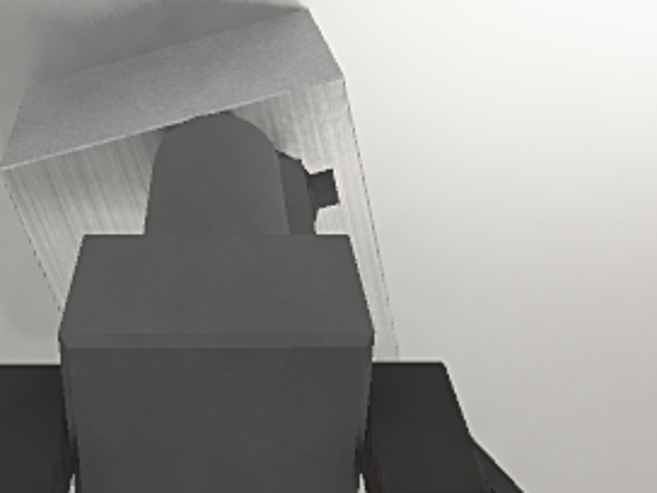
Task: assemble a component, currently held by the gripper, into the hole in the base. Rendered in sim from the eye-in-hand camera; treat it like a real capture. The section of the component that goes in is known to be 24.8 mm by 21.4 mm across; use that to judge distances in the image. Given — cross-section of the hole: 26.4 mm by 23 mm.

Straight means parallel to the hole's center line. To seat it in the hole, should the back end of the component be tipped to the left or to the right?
right
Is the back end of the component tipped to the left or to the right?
left
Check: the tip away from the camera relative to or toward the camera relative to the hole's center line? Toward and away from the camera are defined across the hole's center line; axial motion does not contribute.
Toward
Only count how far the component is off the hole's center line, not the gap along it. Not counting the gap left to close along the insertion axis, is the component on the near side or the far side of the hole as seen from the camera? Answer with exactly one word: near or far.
near
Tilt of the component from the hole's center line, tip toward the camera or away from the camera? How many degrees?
0.9° away
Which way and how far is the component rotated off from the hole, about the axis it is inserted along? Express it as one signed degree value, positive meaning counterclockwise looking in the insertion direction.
-14.8°
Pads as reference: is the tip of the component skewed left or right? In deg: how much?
0.0°
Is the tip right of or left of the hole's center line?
Left
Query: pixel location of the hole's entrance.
x=254, y=207
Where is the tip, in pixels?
x=216, y=174
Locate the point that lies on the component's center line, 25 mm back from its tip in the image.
x=216, y=245
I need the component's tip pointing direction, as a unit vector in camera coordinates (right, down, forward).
[-0.02, -0.51, 0.86]
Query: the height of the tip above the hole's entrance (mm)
5.2
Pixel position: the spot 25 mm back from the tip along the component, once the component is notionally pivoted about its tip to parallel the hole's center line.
x=226, y=246
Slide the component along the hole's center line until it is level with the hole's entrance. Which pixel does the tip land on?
x=214, y=161
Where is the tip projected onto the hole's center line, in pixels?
x=257, y=221
